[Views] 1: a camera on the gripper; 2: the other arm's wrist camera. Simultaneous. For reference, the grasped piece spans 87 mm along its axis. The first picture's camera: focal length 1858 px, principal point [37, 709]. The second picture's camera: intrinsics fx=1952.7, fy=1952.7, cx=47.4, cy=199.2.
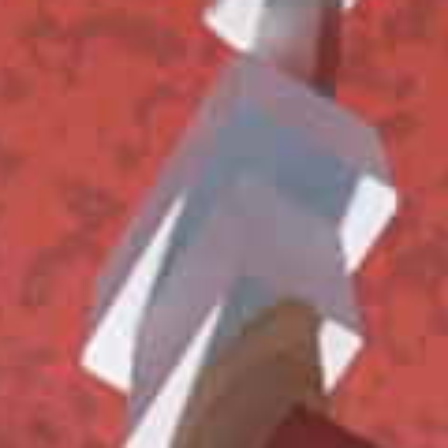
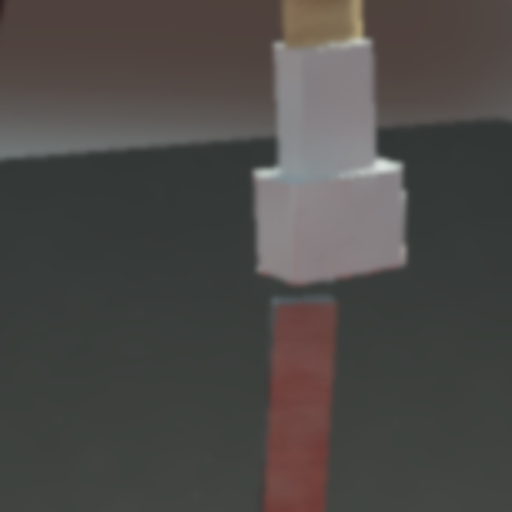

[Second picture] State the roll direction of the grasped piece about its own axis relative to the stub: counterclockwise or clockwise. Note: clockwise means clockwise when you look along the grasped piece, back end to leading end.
Counterclockwise
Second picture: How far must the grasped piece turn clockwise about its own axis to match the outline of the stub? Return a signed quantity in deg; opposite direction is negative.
8
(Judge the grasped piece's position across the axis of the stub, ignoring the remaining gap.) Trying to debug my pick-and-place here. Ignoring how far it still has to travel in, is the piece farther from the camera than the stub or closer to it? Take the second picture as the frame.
Farther
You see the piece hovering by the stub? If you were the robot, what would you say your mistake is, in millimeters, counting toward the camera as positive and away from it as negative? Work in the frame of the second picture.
-2 mm
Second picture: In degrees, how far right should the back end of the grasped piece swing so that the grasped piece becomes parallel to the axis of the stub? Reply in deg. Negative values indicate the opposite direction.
6
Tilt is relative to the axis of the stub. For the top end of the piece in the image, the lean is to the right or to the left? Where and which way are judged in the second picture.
left
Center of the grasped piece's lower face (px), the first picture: [232, 211]
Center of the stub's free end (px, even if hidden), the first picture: [275, 143]
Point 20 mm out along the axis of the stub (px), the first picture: [257, 249]
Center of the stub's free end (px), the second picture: [304, 297]
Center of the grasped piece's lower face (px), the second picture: [331, 268]
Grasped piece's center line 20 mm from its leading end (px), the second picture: [326, 135]
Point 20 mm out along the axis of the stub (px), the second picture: [312, 165]
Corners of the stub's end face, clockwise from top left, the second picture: [275, 298], [329, 295], [332, 297], [278, 299]
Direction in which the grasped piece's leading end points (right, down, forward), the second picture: [0.07, 0.98, 0.20]
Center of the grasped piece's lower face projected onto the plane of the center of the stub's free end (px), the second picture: [329, 296]
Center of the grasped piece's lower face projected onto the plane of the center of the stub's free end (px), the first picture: [237, 190]
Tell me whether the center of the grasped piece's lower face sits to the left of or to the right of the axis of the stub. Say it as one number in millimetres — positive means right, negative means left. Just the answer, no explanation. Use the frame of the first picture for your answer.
-2
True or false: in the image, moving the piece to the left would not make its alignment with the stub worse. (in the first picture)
False
